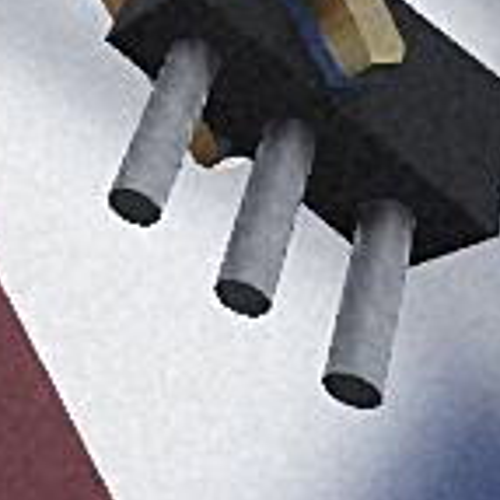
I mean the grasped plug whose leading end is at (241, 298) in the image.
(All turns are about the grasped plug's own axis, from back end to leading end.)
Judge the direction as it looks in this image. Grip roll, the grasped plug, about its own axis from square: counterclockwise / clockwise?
clockwise
